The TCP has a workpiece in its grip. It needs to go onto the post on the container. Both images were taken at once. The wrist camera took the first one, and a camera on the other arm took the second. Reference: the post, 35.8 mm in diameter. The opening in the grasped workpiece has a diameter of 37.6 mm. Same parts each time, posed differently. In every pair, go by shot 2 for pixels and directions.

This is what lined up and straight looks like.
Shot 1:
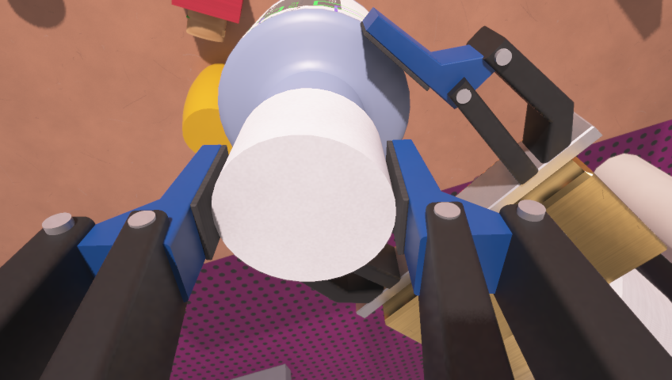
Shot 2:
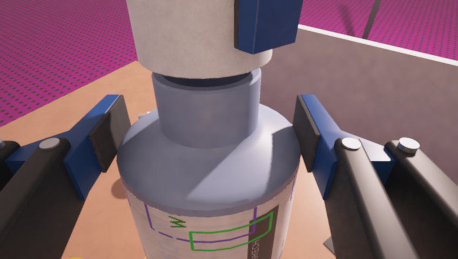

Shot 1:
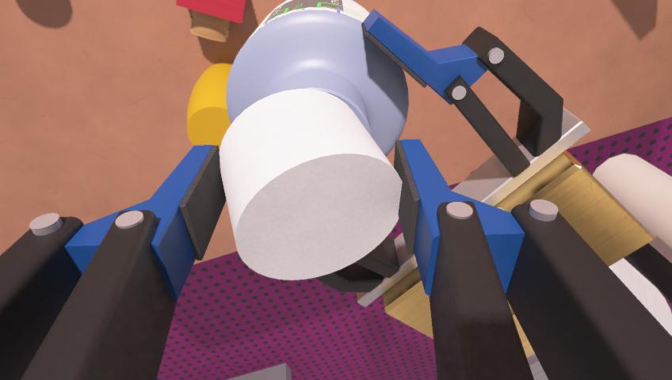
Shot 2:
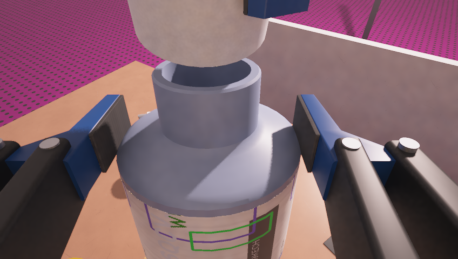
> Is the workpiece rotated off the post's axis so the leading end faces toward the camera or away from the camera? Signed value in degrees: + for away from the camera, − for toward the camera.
22

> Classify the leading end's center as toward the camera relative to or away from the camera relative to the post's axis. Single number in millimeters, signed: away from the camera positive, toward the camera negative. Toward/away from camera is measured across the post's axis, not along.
6

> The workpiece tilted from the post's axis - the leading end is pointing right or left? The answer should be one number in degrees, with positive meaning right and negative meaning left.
-2

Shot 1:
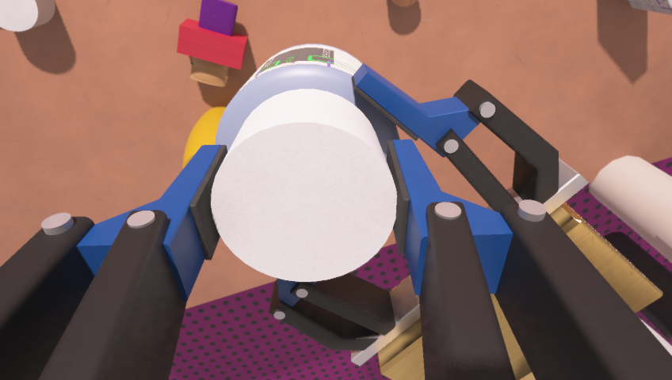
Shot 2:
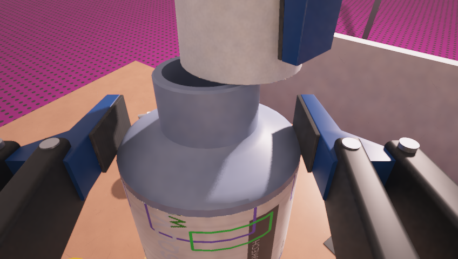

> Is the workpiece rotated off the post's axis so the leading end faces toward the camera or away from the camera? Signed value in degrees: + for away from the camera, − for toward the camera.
2

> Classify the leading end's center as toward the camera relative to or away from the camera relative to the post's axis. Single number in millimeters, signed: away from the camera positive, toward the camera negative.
6

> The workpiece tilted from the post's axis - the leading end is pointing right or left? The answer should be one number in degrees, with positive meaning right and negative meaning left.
-1

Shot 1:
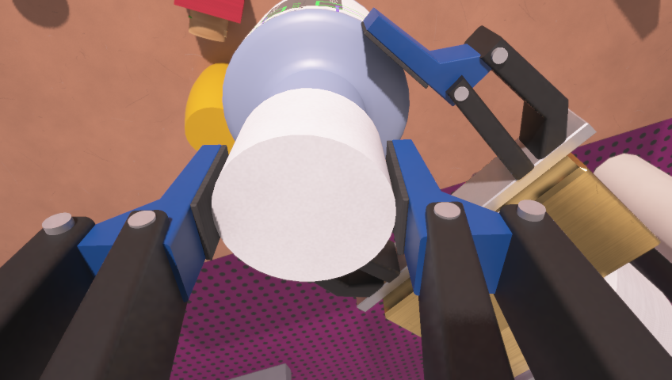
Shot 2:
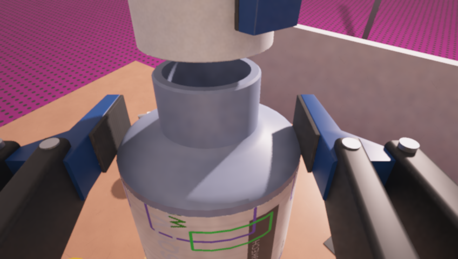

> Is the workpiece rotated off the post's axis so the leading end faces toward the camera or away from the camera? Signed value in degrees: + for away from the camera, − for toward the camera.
0

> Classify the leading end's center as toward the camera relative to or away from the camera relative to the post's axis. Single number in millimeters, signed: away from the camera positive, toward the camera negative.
1

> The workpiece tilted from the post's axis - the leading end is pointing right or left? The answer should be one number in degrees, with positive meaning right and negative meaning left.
0

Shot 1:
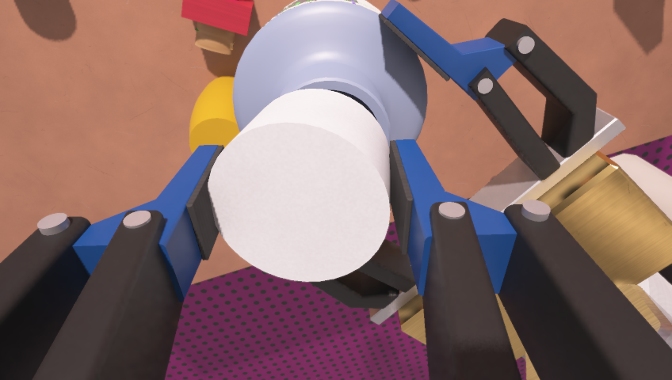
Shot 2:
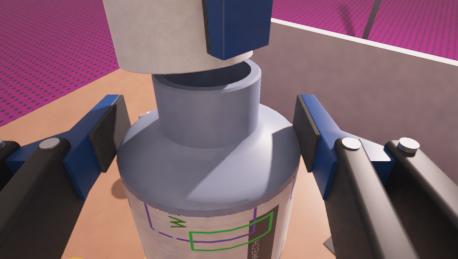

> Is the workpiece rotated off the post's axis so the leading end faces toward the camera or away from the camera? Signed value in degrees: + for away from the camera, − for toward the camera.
-8

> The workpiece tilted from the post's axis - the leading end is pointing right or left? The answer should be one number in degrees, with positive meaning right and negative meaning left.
2
